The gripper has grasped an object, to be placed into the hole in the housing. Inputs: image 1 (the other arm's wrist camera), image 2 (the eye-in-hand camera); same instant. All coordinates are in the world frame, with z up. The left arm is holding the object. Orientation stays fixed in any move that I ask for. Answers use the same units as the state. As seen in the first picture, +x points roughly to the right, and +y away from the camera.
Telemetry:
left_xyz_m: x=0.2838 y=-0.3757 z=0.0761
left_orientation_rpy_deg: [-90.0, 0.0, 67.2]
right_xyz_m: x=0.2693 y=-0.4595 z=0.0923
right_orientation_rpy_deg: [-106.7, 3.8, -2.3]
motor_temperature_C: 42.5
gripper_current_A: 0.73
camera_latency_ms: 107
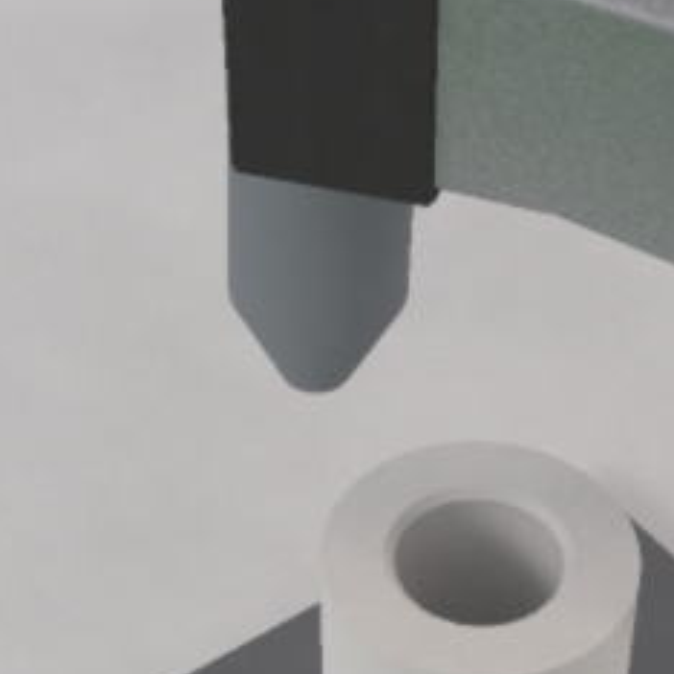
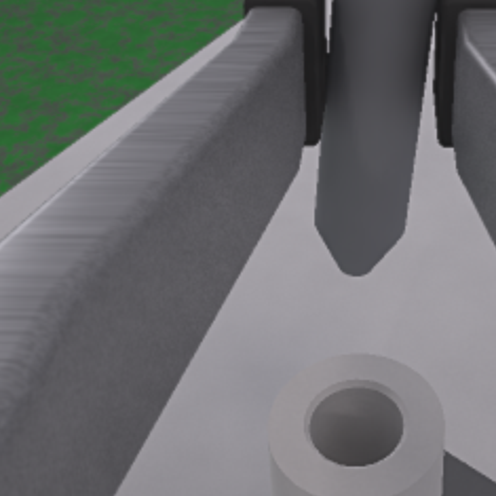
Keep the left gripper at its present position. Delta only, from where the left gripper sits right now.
x=0.0000 y=0.0000 z=0.0000
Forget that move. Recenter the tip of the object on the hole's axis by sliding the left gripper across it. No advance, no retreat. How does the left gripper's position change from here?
x=0.0151 y=-0.0055 z=0.0000
